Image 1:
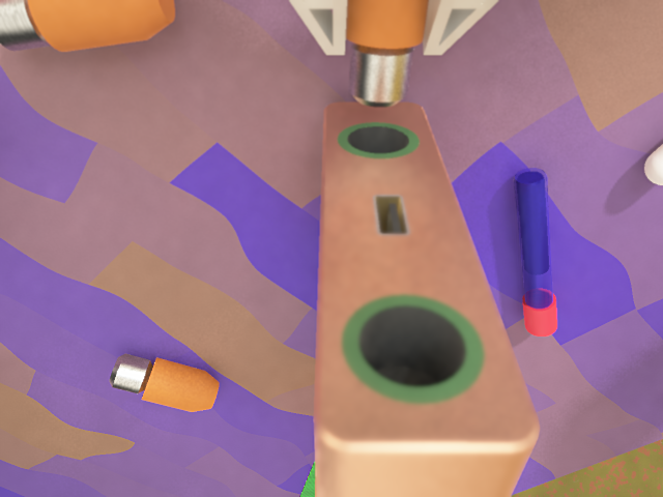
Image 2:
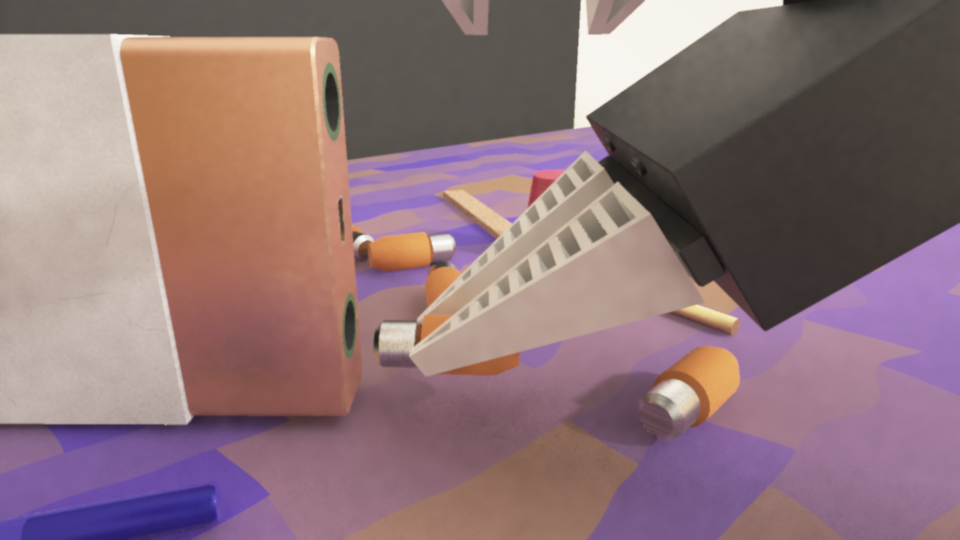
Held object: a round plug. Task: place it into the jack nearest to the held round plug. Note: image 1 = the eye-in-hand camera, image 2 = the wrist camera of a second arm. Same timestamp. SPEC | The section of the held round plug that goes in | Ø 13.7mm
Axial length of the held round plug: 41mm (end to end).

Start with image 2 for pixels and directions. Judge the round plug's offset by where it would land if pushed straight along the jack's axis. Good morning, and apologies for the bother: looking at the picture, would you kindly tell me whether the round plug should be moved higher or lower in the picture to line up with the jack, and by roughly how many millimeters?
Higher, by 5.2 mm

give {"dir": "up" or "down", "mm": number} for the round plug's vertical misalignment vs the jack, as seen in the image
{"dir": "down", "mm": 5.2}

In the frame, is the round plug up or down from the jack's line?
It's down from the line in the frame.

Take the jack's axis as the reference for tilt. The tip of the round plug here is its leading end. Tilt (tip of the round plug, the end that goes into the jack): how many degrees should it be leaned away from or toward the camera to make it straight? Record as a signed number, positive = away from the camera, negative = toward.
-2°

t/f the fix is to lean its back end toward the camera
false

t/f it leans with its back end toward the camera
true

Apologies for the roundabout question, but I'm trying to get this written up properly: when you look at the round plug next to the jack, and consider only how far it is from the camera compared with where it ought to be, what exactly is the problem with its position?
It's too far from the camera

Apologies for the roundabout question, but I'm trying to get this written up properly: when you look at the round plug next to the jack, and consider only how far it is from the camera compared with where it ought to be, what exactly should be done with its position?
Move it closer to the camera

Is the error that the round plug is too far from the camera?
Yes
